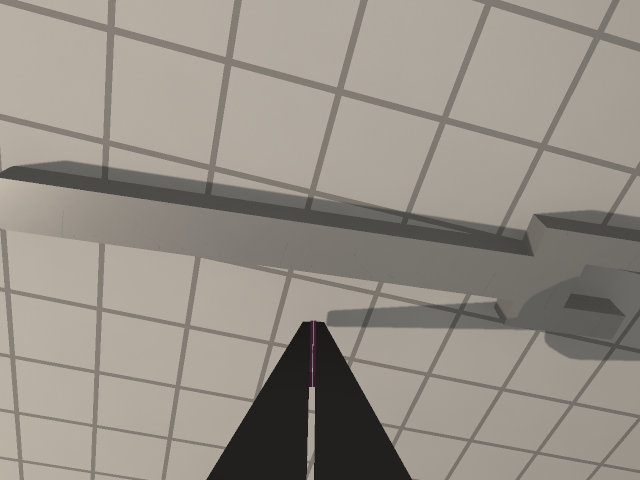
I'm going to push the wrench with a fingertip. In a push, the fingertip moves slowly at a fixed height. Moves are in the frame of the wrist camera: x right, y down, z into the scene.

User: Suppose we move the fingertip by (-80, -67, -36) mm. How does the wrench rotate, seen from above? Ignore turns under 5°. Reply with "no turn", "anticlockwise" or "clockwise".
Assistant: clockwise
